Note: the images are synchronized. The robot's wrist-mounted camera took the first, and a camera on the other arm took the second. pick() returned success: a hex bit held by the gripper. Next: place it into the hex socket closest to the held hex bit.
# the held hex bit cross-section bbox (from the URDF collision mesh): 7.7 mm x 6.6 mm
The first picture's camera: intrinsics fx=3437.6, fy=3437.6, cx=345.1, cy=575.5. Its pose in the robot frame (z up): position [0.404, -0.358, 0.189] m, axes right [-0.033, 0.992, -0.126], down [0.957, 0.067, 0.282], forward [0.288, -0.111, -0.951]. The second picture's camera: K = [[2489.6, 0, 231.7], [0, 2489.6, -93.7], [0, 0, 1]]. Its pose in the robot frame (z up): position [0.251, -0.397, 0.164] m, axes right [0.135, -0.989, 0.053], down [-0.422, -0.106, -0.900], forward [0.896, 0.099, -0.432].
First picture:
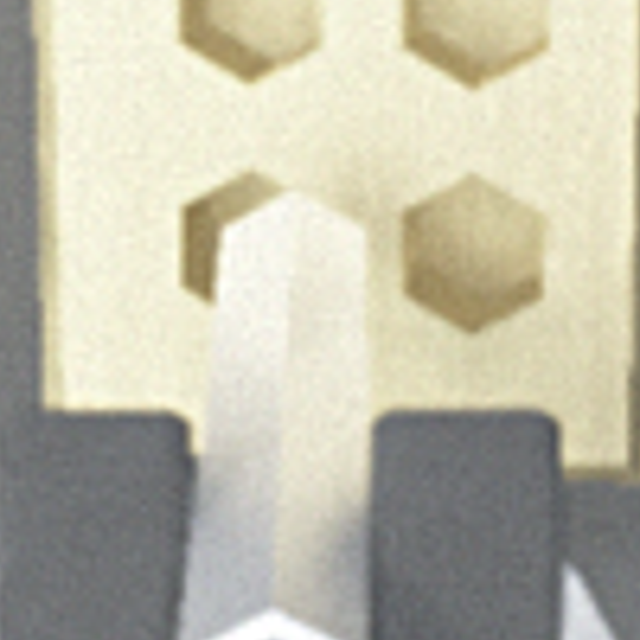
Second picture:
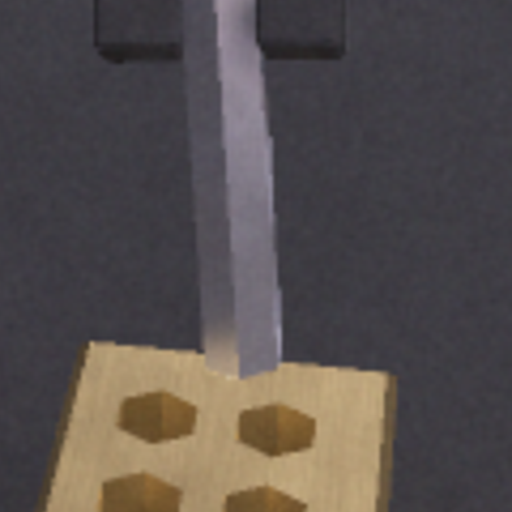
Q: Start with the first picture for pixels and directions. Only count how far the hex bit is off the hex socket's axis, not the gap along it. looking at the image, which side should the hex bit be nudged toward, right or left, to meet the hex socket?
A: left

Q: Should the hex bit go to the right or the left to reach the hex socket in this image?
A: The left

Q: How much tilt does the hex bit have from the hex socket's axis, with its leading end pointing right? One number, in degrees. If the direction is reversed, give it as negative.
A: -7.0

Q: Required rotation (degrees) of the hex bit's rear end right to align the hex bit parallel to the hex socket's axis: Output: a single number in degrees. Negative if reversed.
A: -7.0

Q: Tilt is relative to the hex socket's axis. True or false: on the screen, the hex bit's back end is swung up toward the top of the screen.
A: False
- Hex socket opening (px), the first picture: (251, 249)
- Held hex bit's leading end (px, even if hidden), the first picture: (295, 265)
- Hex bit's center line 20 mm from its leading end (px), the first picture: (288, 416)
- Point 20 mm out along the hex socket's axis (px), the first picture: (182, 335)
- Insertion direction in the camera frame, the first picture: [0.13, -0.28, 0.95]
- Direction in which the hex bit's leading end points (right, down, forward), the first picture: [0.00, -0.40, 0.92]
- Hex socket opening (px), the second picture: (276, 429)
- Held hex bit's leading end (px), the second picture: (243, 363)
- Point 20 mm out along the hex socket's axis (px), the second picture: (289, 247)
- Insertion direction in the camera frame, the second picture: [-0.05, 0.90, 0.43]
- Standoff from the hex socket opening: 7.6 mm
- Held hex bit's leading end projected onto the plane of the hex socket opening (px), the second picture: (239, 430)
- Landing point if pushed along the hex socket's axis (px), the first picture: (317, 235)
